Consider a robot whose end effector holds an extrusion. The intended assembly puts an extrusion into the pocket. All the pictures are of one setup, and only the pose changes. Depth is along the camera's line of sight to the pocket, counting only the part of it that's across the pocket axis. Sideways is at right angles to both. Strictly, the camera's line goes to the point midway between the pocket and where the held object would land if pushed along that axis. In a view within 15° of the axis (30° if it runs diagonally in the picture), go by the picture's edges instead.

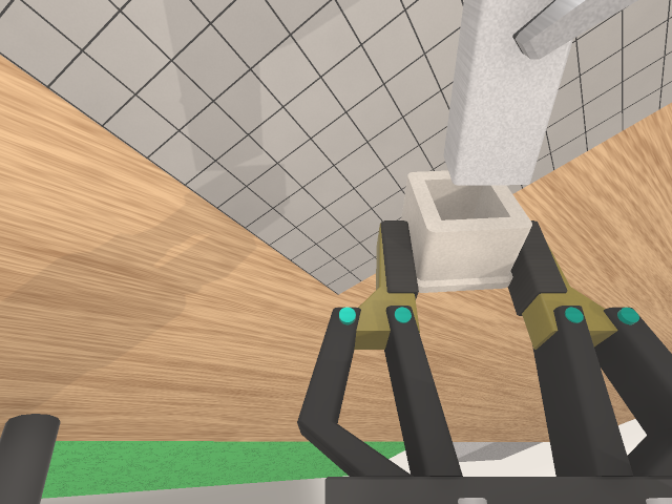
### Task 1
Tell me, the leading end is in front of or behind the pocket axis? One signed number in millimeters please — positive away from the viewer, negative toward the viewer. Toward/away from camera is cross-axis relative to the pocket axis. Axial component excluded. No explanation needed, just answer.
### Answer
-1.7
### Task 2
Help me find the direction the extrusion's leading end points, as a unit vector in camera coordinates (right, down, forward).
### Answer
[0.06, 0.79, 0.61]

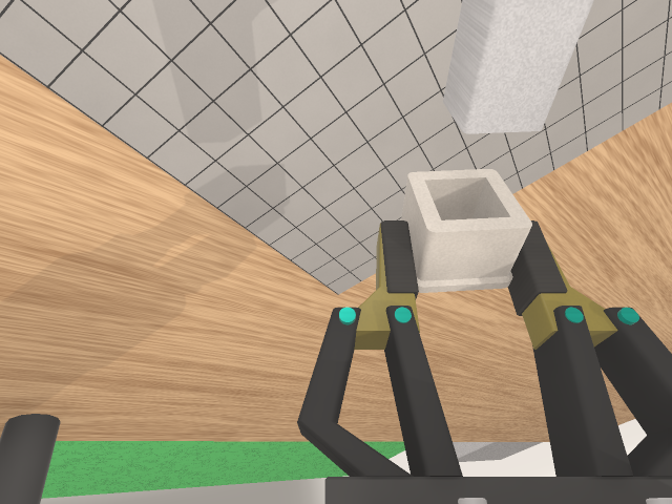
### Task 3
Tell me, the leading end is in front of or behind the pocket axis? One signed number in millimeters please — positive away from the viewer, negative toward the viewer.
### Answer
0.0
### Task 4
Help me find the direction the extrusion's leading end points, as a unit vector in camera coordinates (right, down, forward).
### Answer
[0.01, 0.72, 0.70]

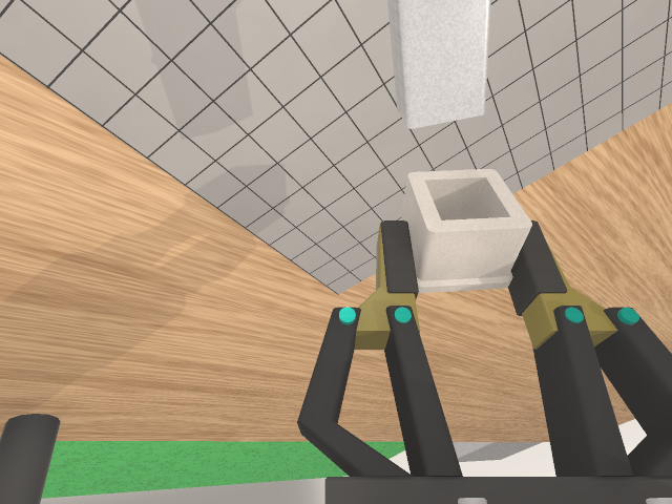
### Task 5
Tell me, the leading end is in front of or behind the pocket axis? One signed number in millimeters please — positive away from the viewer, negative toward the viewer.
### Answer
2.1
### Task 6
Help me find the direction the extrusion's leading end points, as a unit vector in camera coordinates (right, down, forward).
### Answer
[0.19, 0.77, 0.60]

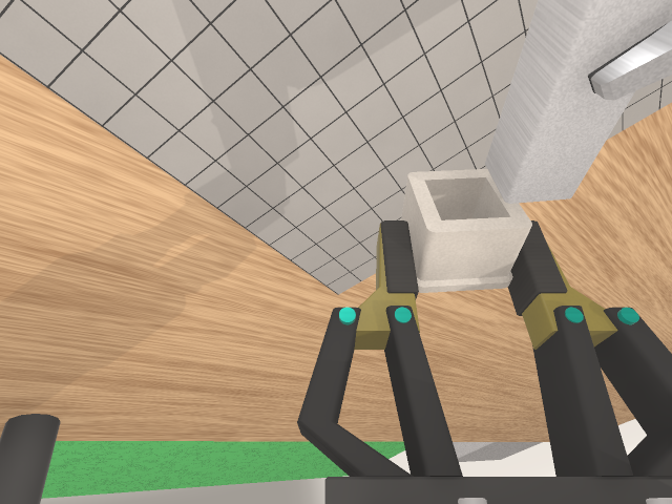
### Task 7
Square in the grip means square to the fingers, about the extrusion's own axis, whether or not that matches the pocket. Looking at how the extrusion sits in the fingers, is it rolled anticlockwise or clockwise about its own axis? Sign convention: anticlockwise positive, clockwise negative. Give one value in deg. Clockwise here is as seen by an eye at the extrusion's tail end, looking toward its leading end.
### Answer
0
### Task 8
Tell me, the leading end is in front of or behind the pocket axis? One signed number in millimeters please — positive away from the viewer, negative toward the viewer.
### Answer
10.5
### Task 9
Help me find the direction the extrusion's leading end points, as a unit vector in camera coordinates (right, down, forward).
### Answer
[0.05, 0.64, 0.77]

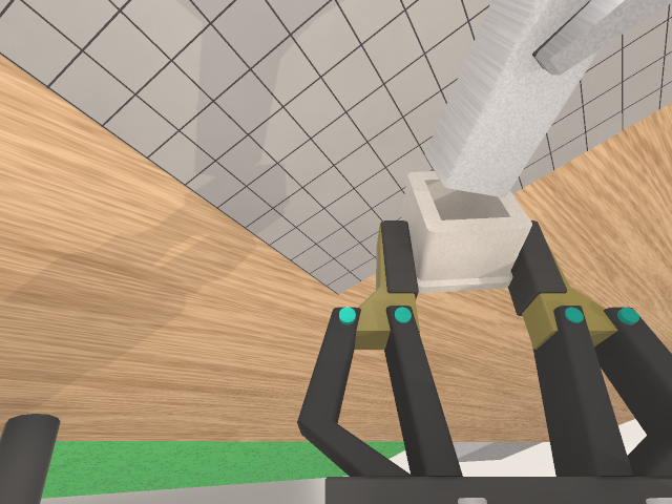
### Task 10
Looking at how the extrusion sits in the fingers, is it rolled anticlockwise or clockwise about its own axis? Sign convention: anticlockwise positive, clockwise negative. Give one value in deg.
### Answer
1
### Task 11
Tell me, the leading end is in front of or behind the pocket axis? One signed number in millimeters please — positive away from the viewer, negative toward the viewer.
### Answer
-1.1
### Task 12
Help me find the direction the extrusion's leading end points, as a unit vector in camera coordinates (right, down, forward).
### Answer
[-0.24, 0.74, 0.63]

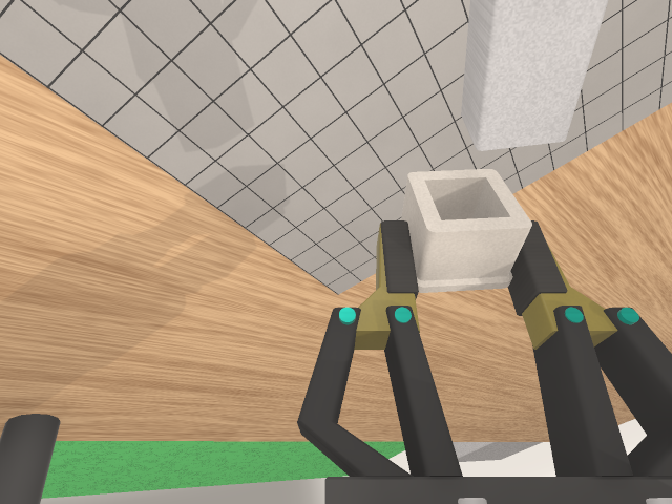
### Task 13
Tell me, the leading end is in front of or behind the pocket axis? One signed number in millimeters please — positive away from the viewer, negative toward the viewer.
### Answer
-4.5
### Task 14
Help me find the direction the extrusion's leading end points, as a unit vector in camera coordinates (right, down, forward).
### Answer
[0.16, 0.70, 0.70]

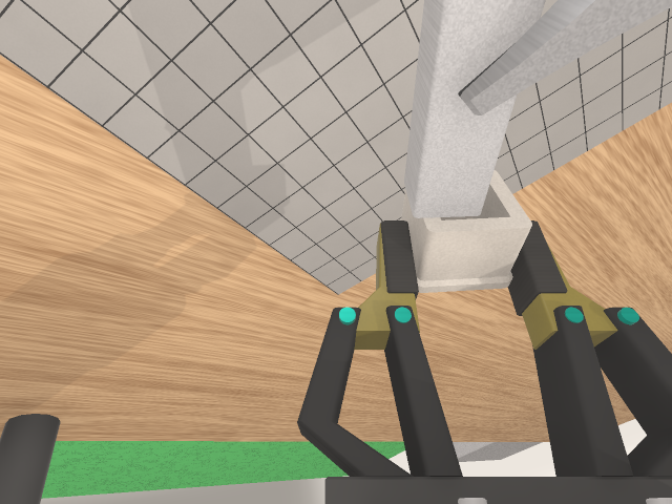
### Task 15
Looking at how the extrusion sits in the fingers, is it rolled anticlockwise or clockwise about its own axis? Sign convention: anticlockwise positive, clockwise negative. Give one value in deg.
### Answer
-3
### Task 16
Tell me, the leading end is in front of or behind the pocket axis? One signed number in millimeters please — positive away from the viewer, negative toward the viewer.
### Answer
-3.4
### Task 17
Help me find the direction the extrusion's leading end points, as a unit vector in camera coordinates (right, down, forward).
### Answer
[0.04, 0.72, 0.69]

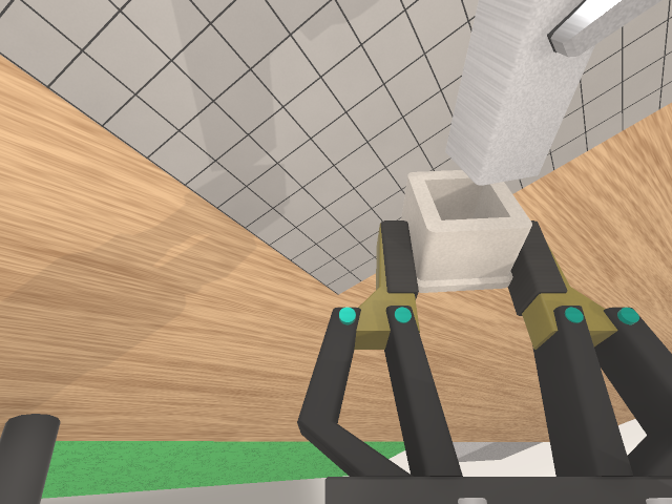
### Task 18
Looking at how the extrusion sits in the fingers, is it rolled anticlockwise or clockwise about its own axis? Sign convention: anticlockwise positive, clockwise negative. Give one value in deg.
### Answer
0
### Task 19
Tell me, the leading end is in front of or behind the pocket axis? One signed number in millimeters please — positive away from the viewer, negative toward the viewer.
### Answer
3.9
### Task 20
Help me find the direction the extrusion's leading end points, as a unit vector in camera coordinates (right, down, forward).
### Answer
[0.01, 0.72, 0.70]
